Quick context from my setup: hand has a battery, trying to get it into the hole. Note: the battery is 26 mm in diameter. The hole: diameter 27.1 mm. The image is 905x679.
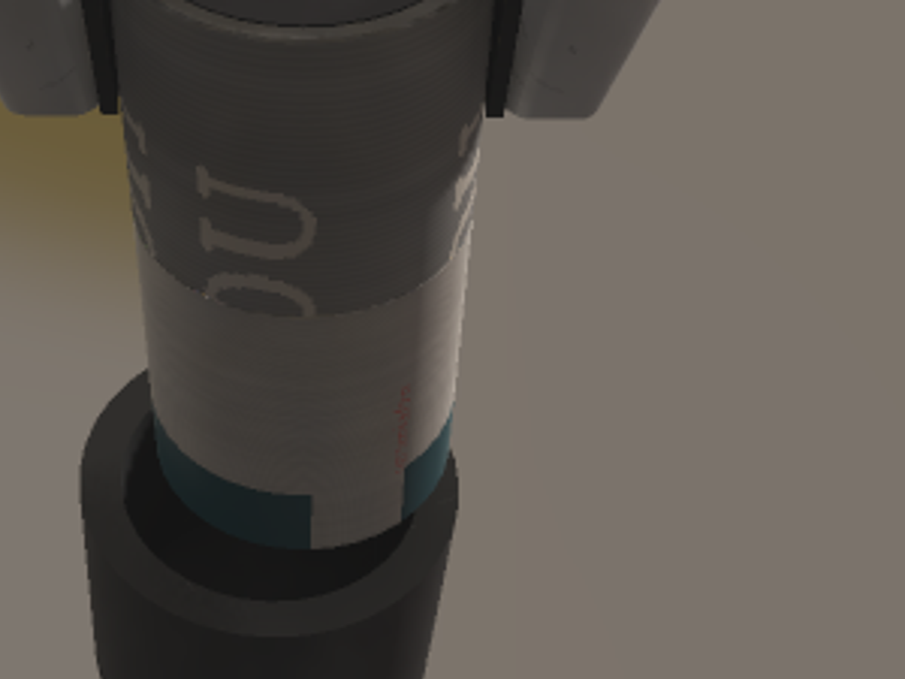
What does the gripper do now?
Swing the battery's tail end 3° right and 2° to the near side, pivoting on its tip. Shift the battery 2.7 mm left and 1.0 mm to the near side. Then push it straight in.
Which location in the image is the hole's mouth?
[270, 478]
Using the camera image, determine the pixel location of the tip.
[303, 437]
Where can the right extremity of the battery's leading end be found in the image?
[448, 442]
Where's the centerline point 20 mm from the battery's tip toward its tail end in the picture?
[302, 265]
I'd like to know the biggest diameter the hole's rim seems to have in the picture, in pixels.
297
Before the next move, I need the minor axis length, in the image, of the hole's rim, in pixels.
234
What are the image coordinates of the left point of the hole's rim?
[121, 468]
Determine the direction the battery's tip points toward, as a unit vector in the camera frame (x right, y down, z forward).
[-0.02, 0.54, 0.84]
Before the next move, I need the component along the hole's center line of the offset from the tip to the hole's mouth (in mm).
4.9
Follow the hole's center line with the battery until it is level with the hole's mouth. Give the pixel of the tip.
[300, 472]
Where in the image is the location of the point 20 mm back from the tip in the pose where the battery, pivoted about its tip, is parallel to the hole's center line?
[315, 273]
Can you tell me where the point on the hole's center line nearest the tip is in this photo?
[272, 443]
